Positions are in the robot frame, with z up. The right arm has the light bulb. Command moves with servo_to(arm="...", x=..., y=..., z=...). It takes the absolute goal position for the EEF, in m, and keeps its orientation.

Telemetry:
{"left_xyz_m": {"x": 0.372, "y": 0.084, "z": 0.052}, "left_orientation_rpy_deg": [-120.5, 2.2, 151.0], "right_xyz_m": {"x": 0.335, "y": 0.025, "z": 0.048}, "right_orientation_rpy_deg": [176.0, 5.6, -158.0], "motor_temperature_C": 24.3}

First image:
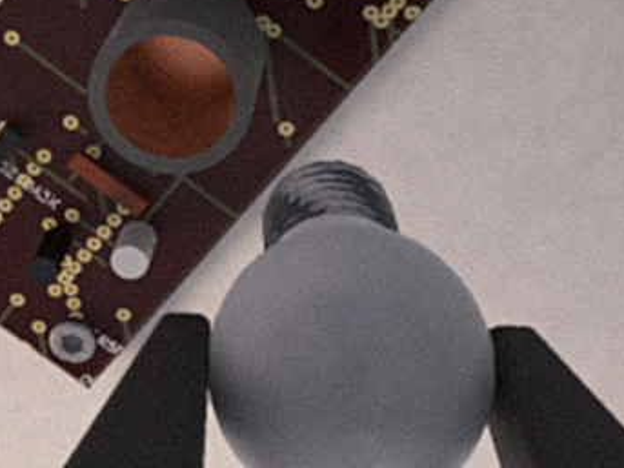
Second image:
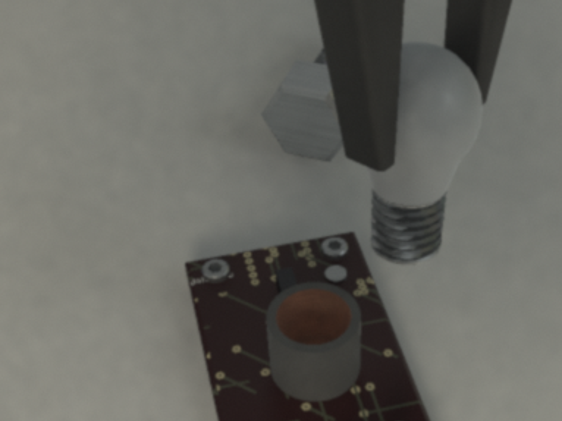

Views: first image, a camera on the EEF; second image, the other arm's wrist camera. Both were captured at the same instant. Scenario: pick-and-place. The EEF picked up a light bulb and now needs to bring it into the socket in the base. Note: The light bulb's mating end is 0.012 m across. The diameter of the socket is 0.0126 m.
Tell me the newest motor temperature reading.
24.3 C
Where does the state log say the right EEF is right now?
{"x": 0.335, "y": 0.025, "z": 0.048}
